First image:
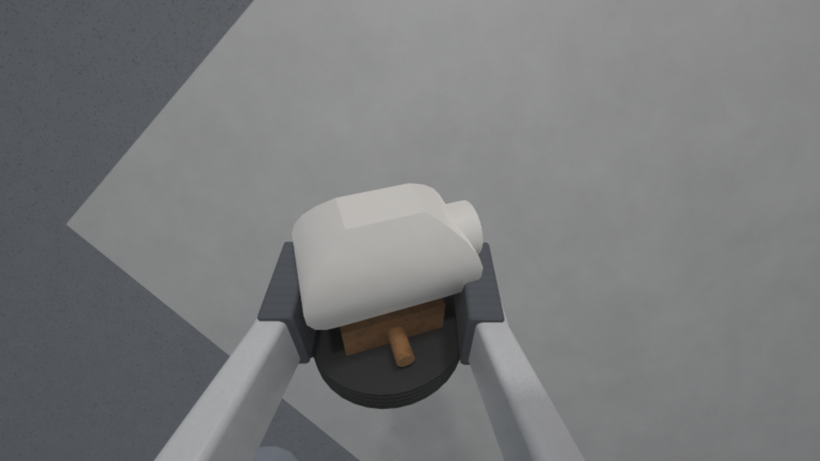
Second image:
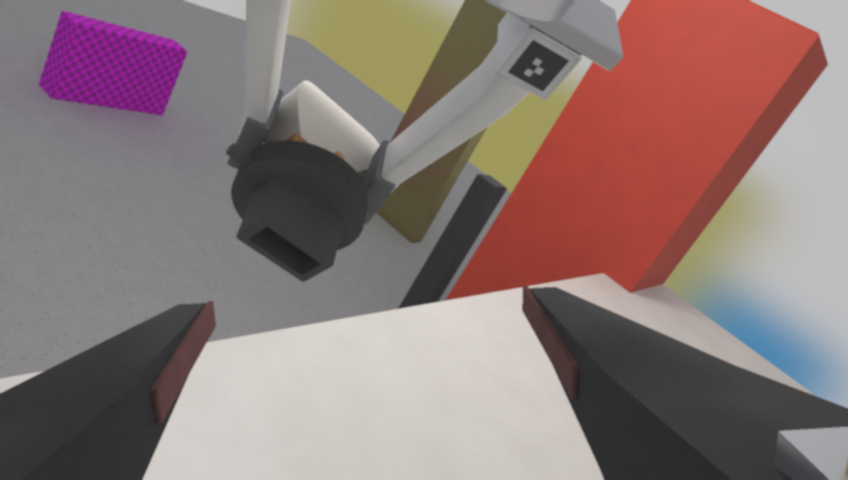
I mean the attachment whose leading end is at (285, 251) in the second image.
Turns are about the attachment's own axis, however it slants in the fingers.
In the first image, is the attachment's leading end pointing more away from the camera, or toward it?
Away
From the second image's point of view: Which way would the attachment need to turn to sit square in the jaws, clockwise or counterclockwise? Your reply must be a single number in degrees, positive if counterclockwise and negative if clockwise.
+19
